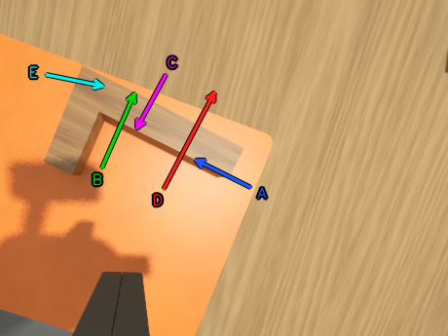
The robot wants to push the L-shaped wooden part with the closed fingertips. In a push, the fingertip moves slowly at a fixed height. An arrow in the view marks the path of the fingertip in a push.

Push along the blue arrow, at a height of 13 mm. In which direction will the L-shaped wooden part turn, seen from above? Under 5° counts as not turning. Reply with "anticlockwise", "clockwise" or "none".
none
